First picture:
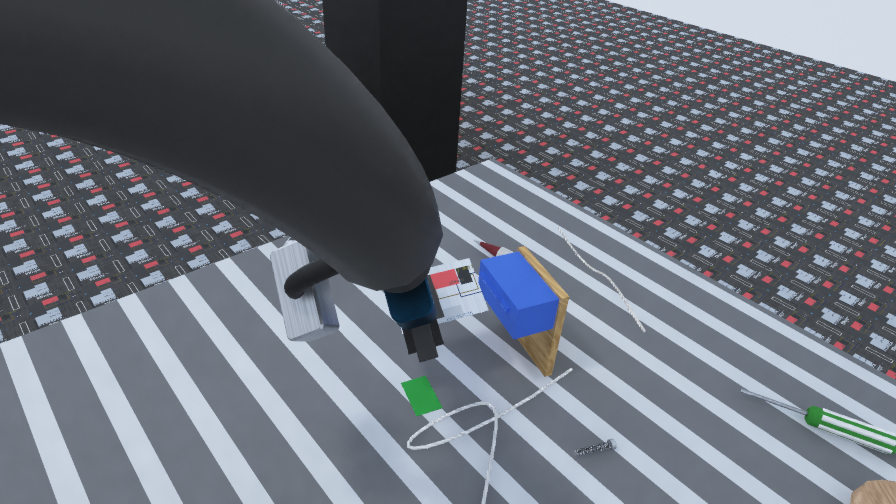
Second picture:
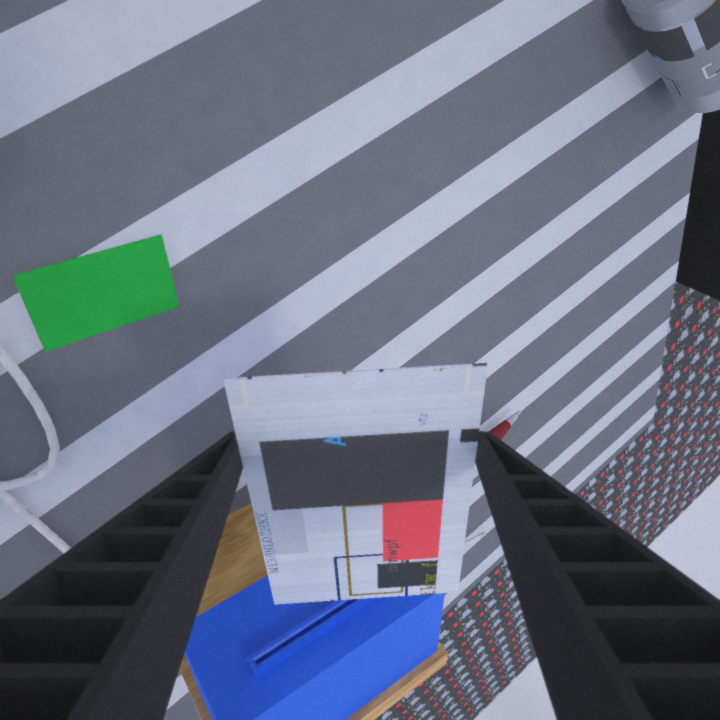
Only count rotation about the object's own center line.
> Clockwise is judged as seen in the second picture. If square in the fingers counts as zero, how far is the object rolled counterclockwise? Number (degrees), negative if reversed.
+3
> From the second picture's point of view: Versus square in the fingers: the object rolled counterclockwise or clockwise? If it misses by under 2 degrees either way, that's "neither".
Counterclockwise
